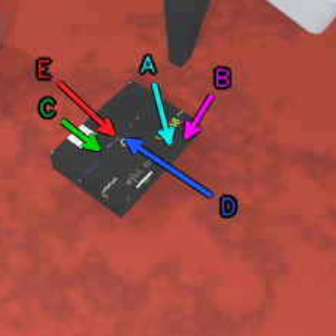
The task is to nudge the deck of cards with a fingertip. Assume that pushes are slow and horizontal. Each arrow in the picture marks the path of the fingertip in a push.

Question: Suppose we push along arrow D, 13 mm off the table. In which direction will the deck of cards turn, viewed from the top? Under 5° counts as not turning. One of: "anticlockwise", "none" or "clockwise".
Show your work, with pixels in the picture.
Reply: The push goes from (210, 195) to (128, 140).
In the picture, it goes mostly left.
The center of mass is at (127, 144).
The push's line passes through the center of mass.
Pushing left, through the center of mass, slides it with almost no turn.
Answer: none
